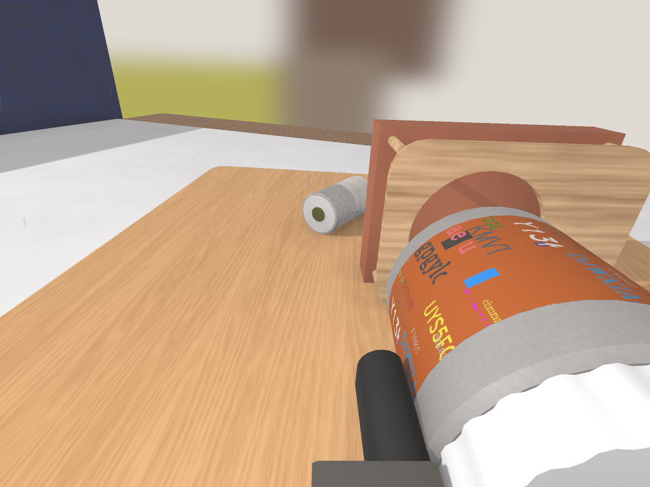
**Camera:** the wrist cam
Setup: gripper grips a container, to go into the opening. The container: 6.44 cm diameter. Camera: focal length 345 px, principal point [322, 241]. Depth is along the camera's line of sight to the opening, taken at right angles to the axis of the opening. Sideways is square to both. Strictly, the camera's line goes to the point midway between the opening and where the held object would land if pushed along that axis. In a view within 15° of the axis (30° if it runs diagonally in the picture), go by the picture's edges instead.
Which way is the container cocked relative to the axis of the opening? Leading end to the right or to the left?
Right

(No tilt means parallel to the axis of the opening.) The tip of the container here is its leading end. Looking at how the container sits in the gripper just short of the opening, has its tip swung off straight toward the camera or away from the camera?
Its tip has swung 5.1° away from the camera.

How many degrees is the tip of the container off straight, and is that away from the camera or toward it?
5.1°, away from the camera

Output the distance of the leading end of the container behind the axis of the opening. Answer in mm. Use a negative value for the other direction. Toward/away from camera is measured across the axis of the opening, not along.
-15

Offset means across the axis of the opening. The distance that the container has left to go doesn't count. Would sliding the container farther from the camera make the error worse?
No

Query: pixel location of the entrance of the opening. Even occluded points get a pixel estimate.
[476, 237]

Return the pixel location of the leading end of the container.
[475, 288]

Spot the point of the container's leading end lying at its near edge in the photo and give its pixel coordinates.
[426, 230]

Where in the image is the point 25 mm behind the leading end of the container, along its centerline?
[503, 334]

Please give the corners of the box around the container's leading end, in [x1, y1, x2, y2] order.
[391, 210, 564, 353]

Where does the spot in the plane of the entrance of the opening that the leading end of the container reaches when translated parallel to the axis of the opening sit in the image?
[435, 232]
